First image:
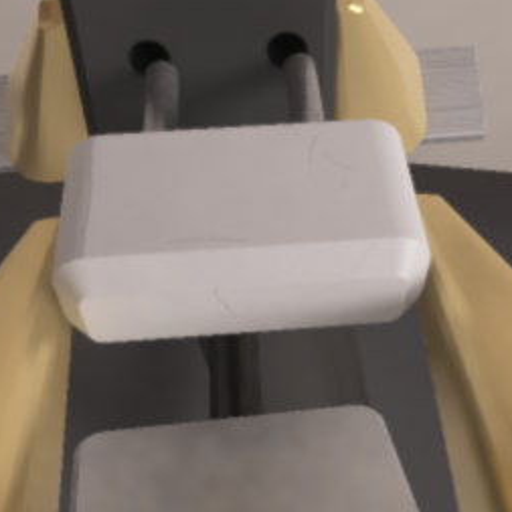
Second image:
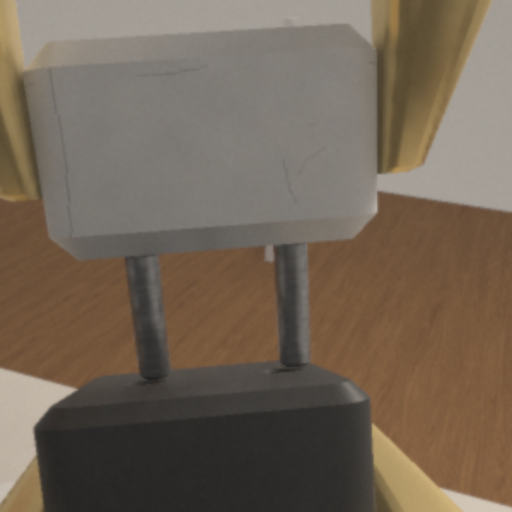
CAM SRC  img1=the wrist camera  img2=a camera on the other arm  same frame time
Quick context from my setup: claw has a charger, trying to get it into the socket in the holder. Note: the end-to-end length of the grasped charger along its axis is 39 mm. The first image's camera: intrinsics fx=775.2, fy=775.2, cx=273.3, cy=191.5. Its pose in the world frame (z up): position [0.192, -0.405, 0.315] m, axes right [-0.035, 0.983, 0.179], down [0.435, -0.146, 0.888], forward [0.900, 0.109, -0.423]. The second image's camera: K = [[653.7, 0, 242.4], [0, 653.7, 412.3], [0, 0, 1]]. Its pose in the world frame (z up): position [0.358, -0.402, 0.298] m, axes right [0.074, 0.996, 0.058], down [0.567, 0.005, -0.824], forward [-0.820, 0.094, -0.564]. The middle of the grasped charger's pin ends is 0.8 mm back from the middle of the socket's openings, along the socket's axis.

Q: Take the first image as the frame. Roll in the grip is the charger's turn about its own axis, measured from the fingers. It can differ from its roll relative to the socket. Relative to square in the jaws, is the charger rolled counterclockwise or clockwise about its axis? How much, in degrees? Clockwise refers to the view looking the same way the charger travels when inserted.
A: 0°
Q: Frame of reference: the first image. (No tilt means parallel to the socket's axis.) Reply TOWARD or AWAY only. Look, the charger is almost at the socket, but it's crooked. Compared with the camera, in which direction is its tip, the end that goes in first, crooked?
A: TOWARD
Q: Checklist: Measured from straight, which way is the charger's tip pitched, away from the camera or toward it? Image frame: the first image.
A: The tip is pitched 11° toward the camera.
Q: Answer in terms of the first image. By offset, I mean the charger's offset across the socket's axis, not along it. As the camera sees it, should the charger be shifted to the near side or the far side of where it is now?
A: the near side
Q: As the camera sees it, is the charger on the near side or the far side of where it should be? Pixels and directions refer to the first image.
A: the far side
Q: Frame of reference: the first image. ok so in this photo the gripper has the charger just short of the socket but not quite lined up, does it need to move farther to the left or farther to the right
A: farther to the left
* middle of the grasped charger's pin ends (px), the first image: (230,67)
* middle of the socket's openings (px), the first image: (217,55)
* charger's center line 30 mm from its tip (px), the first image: (241,239)
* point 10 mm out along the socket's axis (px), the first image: (219,93)
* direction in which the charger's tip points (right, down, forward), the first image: [-0.08, -0.75, 0.65]
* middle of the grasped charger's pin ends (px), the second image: (225,369)
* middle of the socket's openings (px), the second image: (213,376)
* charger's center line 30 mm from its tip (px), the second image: (206,129)
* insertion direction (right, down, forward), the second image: [0.08, 0.98, 0.15]
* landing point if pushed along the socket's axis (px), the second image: (226,376)
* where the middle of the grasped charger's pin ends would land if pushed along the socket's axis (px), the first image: (230,64)
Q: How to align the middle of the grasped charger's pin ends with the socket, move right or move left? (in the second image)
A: left
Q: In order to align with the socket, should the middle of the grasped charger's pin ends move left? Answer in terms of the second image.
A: yes
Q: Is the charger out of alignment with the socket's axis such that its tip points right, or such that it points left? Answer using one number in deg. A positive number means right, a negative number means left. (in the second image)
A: 0
